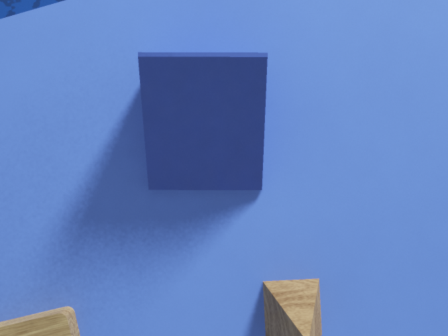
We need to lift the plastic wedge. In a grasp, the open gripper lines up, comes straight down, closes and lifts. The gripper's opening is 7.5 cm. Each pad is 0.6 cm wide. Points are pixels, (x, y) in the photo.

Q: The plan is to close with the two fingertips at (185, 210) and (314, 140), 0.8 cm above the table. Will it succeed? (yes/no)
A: no
